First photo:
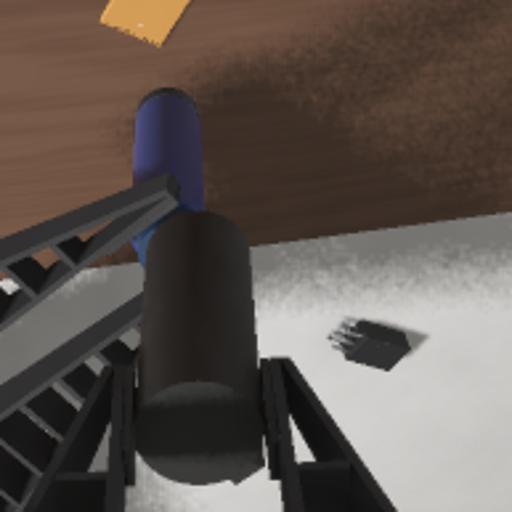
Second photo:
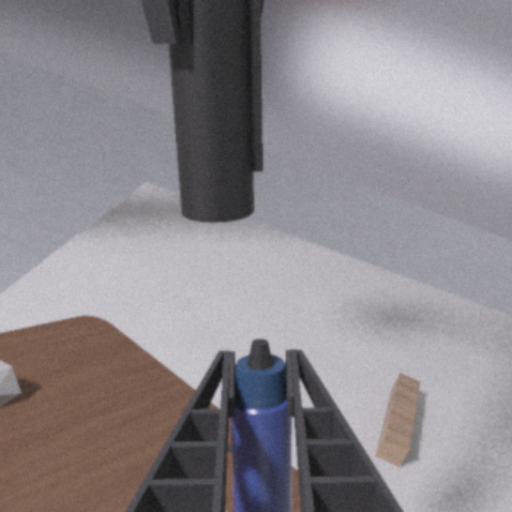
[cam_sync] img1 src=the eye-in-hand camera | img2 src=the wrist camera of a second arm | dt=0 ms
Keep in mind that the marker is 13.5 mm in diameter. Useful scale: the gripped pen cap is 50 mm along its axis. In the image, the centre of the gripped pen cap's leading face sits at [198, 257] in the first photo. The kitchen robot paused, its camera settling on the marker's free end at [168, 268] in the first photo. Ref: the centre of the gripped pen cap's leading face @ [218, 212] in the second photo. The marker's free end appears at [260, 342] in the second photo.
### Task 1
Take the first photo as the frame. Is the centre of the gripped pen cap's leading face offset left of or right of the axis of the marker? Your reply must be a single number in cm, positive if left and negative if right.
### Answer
-0.55
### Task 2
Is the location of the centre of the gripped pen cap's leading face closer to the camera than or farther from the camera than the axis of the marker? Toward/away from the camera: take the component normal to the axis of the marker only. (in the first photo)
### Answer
closer
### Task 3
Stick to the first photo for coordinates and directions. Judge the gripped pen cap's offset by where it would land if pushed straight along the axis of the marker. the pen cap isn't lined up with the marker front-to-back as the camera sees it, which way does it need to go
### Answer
back, away from the camera
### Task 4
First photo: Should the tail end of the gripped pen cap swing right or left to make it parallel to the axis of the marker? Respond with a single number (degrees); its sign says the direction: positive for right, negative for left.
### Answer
1
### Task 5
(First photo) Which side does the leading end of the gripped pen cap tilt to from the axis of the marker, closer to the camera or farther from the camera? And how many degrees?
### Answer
1° closer
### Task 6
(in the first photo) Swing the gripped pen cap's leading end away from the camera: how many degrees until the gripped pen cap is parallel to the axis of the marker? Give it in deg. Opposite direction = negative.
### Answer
1
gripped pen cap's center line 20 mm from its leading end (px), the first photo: [198, 319]
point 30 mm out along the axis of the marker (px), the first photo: [168, 350]
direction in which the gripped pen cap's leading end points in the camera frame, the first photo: [0.03, -0.59, 0.81]
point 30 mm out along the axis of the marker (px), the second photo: [258, 219]
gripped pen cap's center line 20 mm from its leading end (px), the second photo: [213, 126]
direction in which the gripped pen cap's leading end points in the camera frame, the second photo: [0.02, 0.88, 0.48]
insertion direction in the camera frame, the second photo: [0.02, 0.89, 0.46]
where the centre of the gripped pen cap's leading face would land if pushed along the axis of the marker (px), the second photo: [222, 318]
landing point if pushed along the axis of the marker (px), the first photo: [194, 187]
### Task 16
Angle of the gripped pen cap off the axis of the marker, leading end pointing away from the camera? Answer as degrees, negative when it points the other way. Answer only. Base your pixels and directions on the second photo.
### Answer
1
